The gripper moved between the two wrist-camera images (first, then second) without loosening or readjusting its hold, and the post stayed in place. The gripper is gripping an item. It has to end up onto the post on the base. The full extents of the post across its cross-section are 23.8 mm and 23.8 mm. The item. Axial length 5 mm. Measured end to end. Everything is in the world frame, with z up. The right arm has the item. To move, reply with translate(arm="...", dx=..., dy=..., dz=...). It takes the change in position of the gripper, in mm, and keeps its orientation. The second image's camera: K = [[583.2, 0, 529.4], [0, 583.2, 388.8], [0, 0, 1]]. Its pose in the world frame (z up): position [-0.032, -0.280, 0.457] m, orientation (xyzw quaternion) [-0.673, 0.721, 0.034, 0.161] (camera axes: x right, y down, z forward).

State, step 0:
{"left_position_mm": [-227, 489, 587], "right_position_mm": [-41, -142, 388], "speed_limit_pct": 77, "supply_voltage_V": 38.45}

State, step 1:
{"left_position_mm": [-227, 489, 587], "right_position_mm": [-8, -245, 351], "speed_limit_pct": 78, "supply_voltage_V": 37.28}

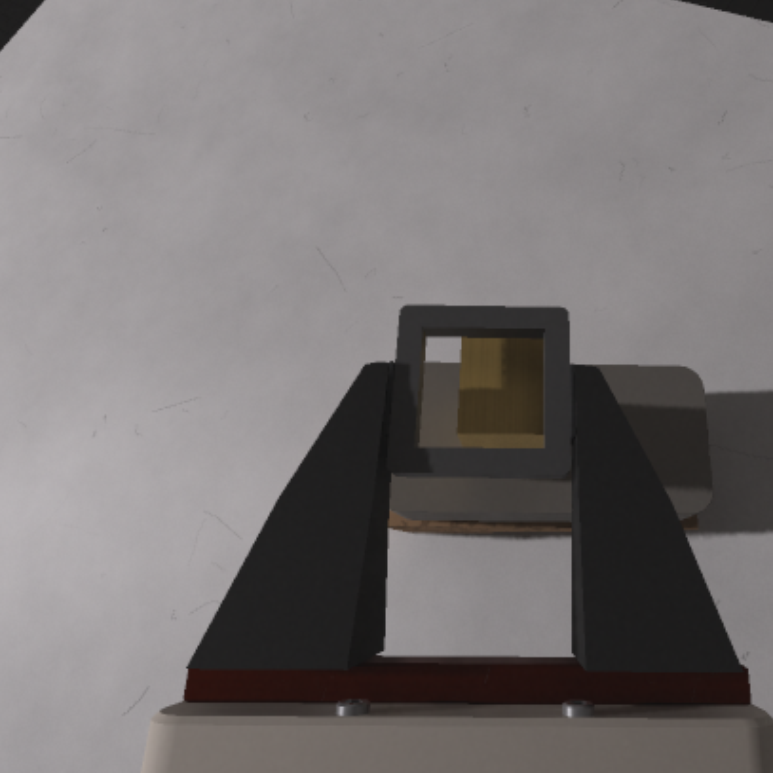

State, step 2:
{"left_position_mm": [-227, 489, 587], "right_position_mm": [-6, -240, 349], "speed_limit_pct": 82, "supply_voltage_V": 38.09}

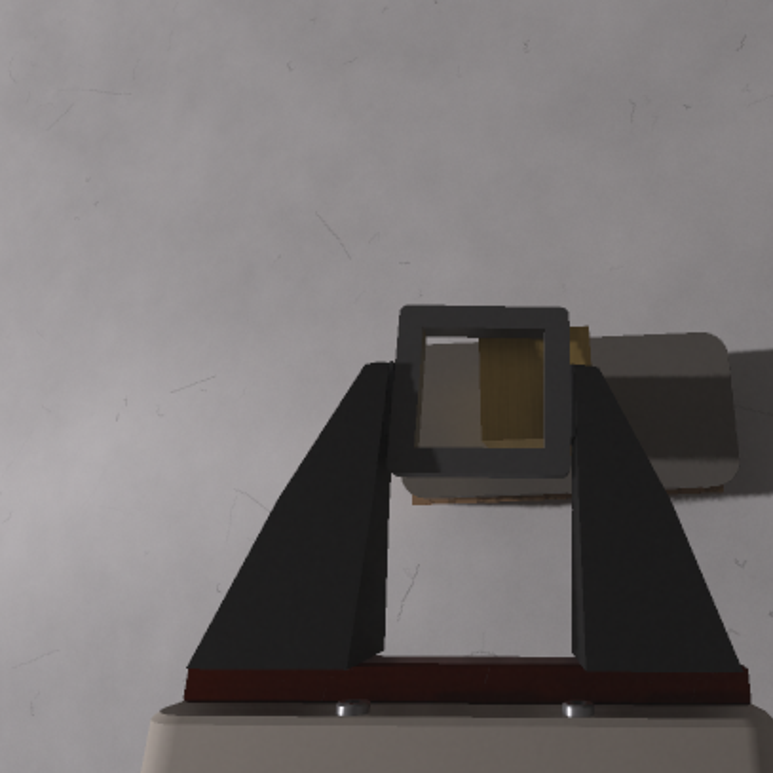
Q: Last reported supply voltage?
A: 38.09 V
